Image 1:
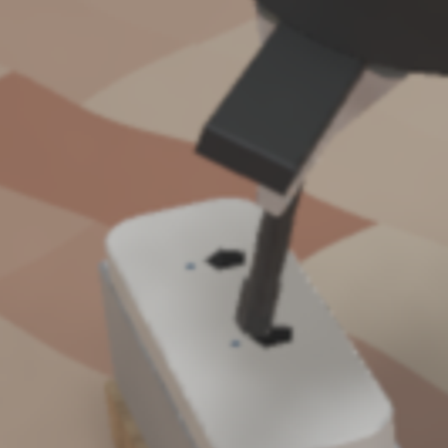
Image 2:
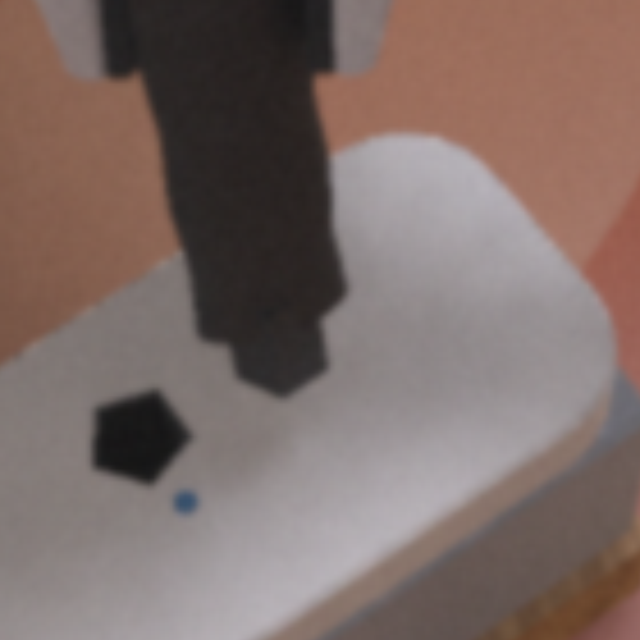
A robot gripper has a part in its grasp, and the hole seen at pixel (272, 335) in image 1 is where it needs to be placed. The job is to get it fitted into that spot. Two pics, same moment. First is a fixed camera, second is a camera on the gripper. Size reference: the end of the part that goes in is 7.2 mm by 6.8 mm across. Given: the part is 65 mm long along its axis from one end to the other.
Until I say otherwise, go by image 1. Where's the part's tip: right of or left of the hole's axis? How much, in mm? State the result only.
left, 3 mm

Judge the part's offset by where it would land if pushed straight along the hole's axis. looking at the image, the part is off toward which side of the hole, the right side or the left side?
the left side

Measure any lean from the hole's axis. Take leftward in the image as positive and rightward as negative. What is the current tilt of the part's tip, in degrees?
16°

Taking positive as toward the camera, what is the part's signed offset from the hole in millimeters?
+12 mm

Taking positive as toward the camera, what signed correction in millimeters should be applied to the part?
-12 mm

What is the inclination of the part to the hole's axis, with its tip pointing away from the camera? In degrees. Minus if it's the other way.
3

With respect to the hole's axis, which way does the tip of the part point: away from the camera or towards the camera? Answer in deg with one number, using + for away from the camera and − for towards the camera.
3

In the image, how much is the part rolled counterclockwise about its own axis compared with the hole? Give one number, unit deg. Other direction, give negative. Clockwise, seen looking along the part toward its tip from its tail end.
-13

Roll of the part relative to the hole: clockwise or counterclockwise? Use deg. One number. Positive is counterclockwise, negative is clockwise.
-13
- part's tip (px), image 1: [253, 327]
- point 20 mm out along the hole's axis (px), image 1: [262, 243]
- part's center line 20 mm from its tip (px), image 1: [274, 235]
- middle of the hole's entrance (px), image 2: [137, 437]
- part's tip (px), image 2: [282, 365]
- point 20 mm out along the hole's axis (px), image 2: [98, 325]
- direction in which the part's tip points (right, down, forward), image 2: [0.07, 0.59, 0.81]
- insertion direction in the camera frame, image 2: [0.02, 0.35, 0.94]
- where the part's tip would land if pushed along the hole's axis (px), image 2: [292, 418]
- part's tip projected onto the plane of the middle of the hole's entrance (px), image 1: [258, 373]
